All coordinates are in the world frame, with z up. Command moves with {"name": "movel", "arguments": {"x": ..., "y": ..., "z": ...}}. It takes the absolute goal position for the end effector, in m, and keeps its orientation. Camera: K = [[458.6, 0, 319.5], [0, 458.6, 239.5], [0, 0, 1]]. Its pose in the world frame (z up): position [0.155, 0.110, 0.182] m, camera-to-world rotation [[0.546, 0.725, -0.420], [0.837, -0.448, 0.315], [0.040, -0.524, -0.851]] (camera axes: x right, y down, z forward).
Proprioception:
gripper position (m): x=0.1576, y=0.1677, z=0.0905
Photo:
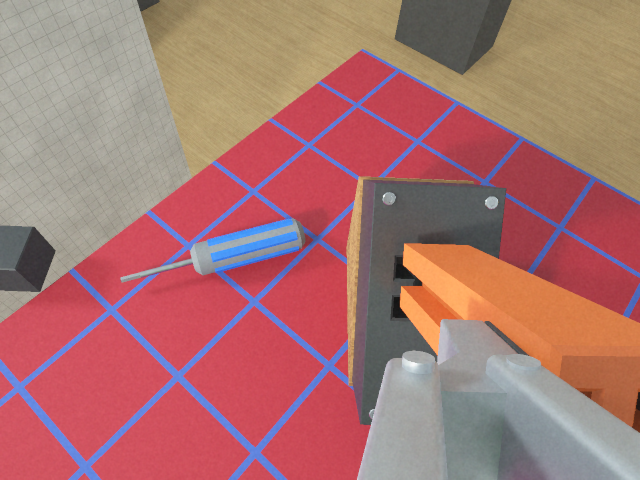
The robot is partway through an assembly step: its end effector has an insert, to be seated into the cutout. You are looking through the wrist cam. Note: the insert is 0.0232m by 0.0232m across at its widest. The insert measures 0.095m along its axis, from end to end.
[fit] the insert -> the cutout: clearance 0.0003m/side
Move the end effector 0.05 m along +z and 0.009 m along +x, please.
{"name": "movel", "arguments": {"x": 0.1666, "y": 0.1677, "z": 0.1405}}

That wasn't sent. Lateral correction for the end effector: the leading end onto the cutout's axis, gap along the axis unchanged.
{"name": "movel", "arguments": {"x": 0.1621, "y": 0.1646, "z": 0.0857}}
